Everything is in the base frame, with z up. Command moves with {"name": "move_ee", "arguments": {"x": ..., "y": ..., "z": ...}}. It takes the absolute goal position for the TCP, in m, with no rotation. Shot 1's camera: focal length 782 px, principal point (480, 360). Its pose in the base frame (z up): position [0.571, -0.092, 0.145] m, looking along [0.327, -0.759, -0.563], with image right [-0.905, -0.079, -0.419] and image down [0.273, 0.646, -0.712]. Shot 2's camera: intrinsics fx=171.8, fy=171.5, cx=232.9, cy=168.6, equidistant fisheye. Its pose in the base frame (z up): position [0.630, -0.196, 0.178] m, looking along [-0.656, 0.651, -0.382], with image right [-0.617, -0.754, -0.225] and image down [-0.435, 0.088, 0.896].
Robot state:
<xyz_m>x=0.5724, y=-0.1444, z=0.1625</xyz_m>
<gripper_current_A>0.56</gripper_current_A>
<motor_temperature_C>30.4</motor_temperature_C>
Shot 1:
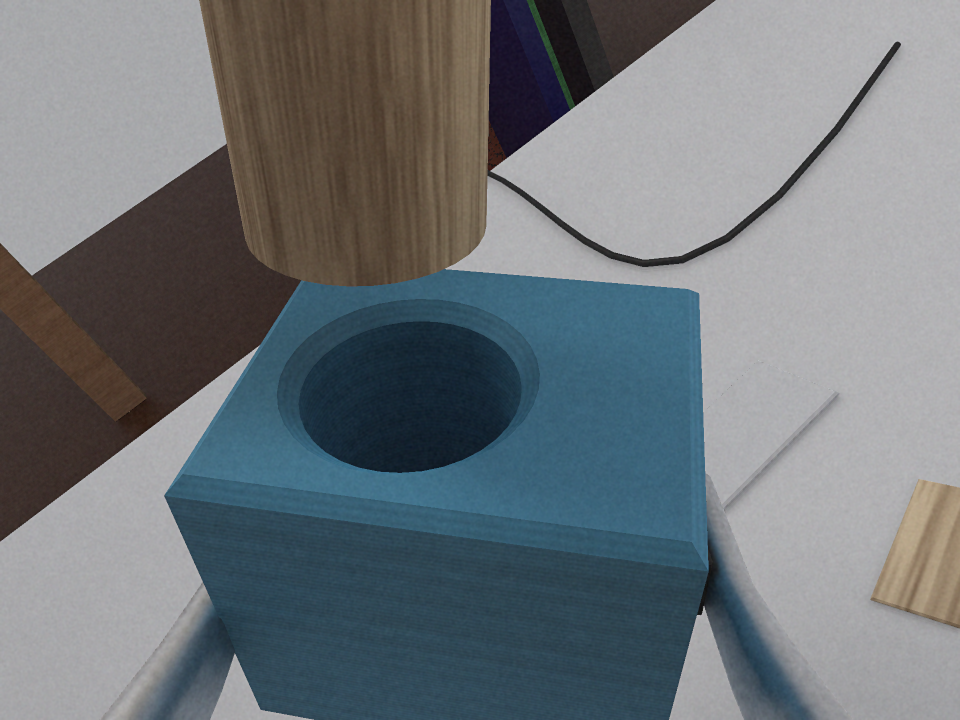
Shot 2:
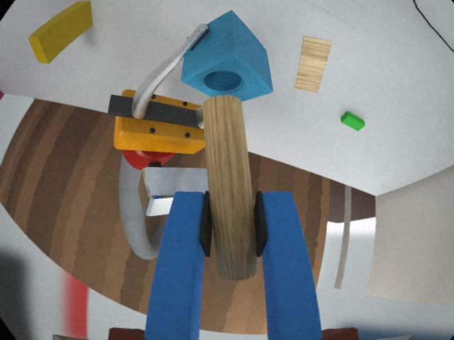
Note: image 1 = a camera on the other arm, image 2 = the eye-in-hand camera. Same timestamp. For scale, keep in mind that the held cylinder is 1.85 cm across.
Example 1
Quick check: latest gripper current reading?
0.56 A
